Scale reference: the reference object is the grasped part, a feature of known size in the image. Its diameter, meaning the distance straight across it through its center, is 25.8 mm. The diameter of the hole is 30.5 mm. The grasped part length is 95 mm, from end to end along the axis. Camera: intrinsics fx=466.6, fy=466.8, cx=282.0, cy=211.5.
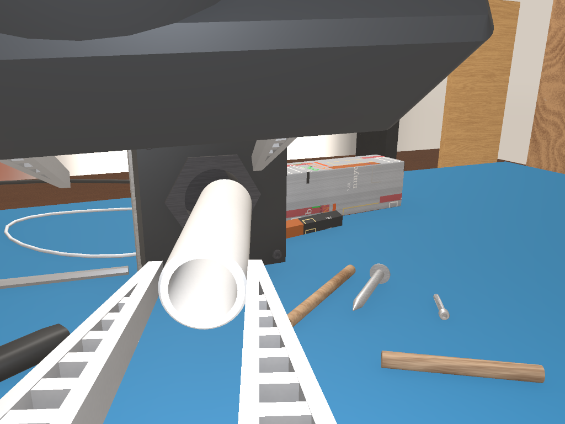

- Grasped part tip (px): x=225, y=205
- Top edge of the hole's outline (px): x=213, y=169
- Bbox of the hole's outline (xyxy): [184, 169, 243, 227]
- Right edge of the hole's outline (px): x=243, y=195
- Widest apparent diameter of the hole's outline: 60 px
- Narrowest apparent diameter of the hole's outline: 56 px
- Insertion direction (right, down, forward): [-0.38, -0.27, 0.88]
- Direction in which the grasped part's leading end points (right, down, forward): [-0.05, -0.27, 0.96]
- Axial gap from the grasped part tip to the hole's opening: 12.6 mm
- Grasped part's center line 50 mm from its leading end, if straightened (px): x=260, y=238
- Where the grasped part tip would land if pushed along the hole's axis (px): x=218, y=198
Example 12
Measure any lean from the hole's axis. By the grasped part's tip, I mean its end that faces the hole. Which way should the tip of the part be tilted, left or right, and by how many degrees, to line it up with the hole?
Left, 20 degrees
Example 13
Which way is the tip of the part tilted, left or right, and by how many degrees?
Right, 20 degrees
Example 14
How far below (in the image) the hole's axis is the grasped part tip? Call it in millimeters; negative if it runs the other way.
0.2
